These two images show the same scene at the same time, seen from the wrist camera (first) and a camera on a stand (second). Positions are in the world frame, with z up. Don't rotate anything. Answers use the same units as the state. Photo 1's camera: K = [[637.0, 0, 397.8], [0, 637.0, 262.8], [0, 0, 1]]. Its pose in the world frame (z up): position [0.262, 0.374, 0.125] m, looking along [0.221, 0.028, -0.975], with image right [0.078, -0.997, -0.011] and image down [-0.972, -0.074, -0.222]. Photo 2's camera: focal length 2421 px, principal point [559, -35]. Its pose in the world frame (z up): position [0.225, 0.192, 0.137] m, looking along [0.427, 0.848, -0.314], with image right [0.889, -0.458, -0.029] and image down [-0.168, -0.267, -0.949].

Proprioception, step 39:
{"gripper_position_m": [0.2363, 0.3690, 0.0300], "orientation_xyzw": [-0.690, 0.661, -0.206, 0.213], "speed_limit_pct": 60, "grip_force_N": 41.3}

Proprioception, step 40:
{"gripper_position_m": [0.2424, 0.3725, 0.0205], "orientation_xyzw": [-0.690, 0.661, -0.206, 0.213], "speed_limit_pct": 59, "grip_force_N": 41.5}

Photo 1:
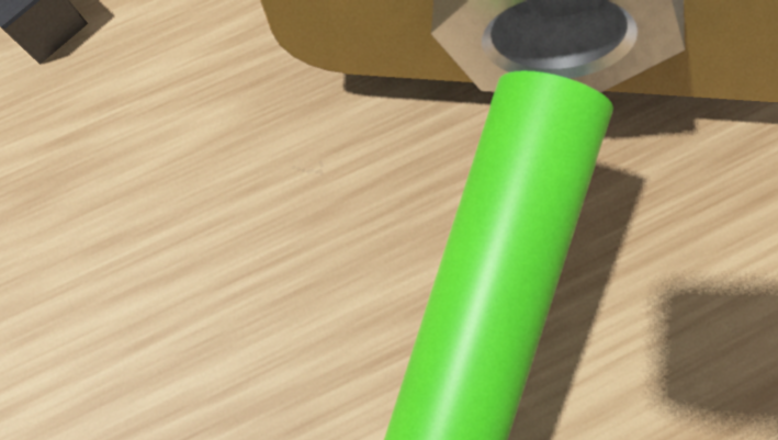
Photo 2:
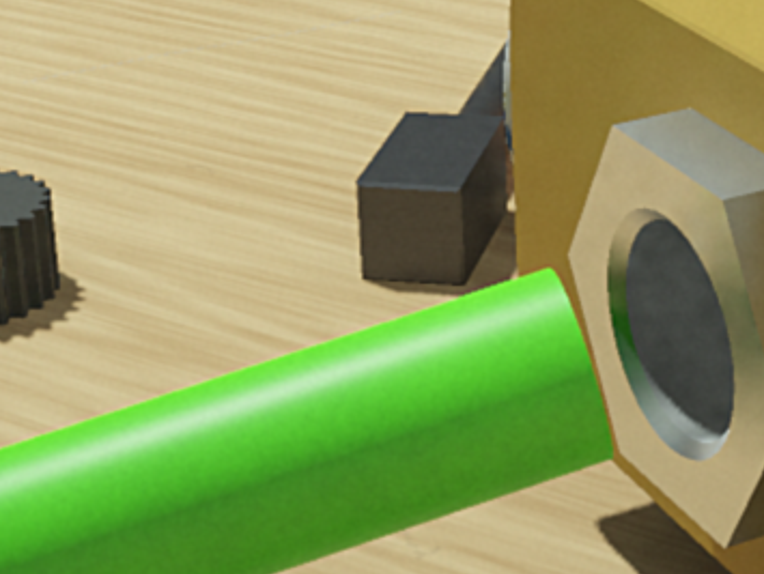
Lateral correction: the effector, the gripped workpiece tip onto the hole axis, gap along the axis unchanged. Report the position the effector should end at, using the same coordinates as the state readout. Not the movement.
[0.2424, 0.3724, 0.0211]
